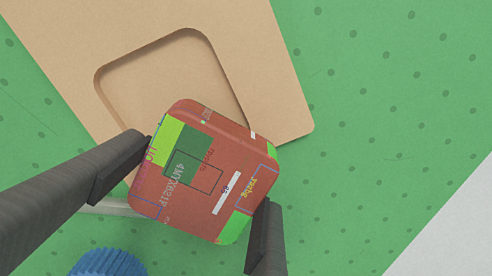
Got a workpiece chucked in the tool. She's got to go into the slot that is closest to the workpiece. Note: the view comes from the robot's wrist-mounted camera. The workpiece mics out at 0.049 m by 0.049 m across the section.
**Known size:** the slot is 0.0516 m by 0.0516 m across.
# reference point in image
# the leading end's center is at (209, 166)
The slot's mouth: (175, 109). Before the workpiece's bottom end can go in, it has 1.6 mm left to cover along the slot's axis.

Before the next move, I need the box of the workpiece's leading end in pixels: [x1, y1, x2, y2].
[139, 94, 279, 223]
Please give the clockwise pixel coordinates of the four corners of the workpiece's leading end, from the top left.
(180, 94), (279, 147), (232, 223), (139, 184)
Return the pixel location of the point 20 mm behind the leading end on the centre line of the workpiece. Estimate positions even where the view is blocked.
(203, 186)
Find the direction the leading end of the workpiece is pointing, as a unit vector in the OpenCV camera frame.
[-0.10, -0.47, 0.88]
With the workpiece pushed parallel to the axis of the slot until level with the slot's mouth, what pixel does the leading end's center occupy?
(209, 164)
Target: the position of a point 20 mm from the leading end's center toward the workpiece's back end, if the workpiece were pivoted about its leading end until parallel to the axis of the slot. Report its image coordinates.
(200, 186)
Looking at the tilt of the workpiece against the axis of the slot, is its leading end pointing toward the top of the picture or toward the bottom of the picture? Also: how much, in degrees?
up, 1 degree
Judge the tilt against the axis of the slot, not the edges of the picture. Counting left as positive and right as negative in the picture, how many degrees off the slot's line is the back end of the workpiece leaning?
-3°
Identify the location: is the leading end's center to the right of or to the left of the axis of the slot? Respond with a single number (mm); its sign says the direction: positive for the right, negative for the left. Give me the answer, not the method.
11.3
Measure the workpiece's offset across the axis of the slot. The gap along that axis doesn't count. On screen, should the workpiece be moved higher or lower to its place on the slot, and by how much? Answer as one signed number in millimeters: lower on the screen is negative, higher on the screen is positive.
+25.5 mm
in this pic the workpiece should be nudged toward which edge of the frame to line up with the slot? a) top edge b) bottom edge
a
